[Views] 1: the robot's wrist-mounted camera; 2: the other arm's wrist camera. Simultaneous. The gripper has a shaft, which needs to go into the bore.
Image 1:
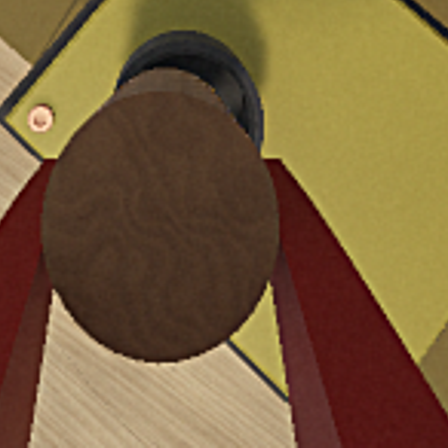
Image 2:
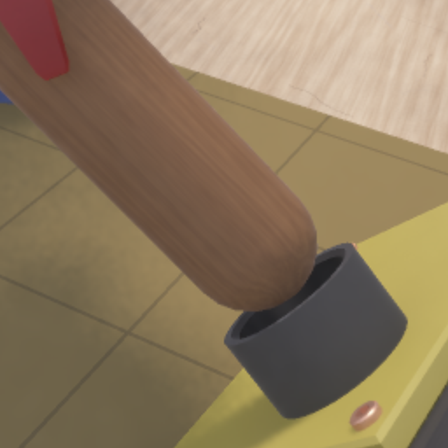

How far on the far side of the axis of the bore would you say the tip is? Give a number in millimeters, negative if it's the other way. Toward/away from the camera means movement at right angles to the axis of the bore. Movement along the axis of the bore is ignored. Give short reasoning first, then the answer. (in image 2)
Tip at (295, 290), bore at (288, 292)
Gap along the axis ≈ 0.4 mm
Pushed straight in, it lands at (296, 292)
Its miss has a component of 4.7 px toward the camera
Scale that way ≈ 1.22 px/mm
Offset = 4.7 / 1.22 = 3.9 mm
Answer: -3.9
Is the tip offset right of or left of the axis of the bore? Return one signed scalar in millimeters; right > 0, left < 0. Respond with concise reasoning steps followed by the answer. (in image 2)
Tip at (295, 290), bore at (288, 292)
Gap along the axis ≈ 0.4 mm
Pushed straight in, it lands at (296, 292)
Its miss has a component of 7.1 px right
Scale that way ≈ 5.65 px/mm
Offset = 7.1 / 5.65 = 1.3 mm
Answer: +1.3
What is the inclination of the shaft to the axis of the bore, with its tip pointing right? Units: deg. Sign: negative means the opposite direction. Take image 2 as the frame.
+7
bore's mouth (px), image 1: (186, 123)
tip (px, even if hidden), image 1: (166, 134)
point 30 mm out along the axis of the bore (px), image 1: (191, 168)
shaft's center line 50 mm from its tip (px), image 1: (163, 177)
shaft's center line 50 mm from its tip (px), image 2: (91, 81)
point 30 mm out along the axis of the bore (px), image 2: (186, 159)
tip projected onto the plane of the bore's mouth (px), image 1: (166, 133)
